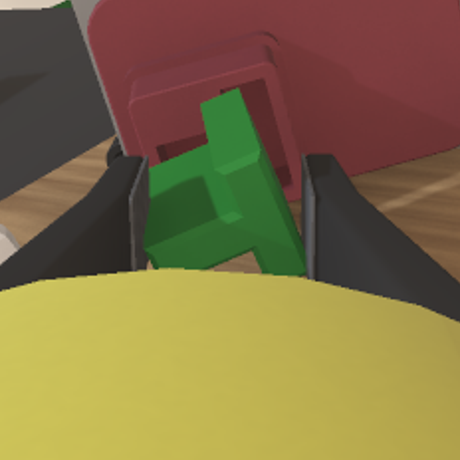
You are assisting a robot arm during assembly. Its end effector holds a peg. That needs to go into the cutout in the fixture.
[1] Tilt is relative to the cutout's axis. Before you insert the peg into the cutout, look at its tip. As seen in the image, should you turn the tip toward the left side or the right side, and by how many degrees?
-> The right side, 3 degrees

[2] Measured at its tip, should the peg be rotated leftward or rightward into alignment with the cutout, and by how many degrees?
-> Rightward, 3°

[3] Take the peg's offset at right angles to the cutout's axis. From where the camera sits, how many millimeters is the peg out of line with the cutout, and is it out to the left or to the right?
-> 3.4 mm, to the left

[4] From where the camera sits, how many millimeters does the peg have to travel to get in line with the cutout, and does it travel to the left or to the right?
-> 3.4 mm, to the right

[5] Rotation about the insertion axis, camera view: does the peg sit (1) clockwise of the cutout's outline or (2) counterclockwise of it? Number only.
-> 2
